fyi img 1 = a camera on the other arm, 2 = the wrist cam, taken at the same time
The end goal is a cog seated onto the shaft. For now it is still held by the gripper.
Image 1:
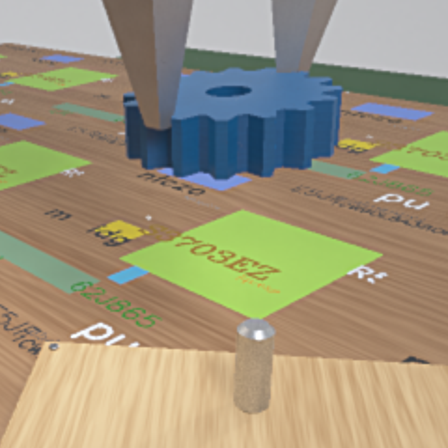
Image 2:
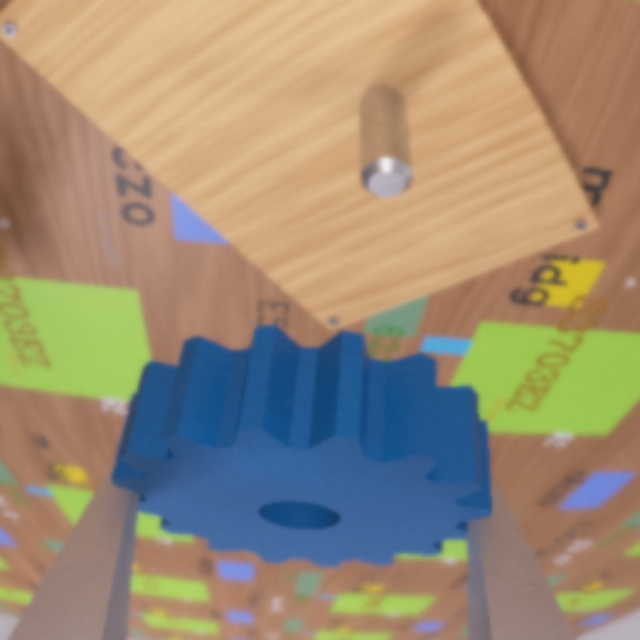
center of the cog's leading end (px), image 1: (228, 144)
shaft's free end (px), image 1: (256, 324)
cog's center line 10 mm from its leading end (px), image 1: (228, 110)
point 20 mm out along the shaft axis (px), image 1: (259, 270)
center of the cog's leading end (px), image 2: (307, 430)
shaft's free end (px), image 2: (386, 184)
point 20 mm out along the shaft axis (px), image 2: (389, 248)
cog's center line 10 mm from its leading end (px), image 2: (302, 485)
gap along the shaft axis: 64.4 mm
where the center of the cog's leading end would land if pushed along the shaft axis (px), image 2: (323, 170)
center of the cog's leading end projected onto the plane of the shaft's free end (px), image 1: (220, 337)
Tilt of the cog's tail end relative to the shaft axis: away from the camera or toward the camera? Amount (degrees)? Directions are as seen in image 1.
1° toward
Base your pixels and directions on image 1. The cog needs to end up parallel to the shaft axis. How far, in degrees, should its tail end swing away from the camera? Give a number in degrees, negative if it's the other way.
1
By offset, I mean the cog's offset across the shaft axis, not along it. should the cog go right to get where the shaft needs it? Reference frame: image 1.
yes
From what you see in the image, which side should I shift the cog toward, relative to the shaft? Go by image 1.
The right
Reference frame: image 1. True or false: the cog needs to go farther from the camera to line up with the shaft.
True
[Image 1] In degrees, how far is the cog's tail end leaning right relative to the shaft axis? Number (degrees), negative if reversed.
-1
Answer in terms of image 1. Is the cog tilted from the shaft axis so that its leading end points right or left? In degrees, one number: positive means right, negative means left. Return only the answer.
1
